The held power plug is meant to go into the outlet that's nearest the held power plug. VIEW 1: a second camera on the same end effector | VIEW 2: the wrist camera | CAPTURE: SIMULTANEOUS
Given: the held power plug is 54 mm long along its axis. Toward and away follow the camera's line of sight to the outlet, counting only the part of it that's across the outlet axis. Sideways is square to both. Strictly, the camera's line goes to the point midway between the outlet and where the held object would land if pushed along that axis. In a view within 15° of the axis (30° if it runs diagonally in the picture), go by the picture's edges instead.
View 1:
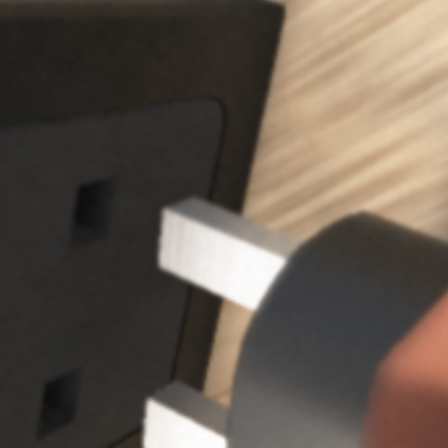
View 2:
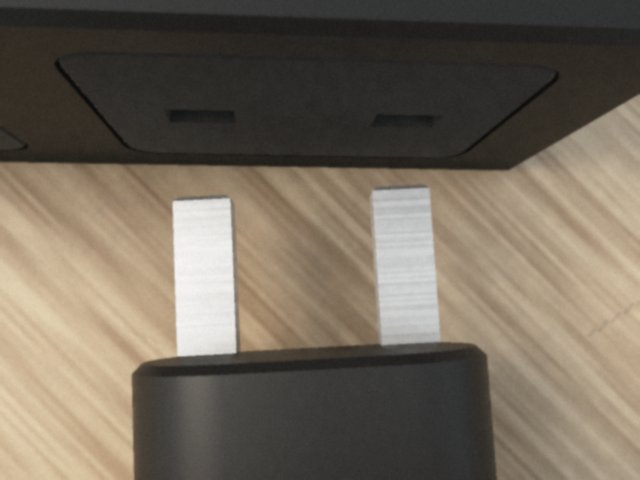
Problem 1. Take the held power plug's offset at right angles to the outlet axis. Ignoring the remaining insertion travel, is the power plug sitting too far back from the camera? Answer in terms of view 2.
Yes.
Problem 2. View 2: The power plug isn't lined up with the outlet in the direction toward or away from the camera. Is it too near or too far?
Too far
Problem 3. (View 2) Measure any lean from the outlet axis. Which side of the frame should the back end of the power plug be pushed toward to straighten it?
Left
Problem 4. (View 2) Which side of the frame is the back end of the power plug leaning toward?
Right
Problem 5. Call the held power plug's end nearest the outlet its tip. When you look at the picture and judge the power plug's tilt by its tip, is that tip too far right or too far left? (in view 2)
The tip is too far left.
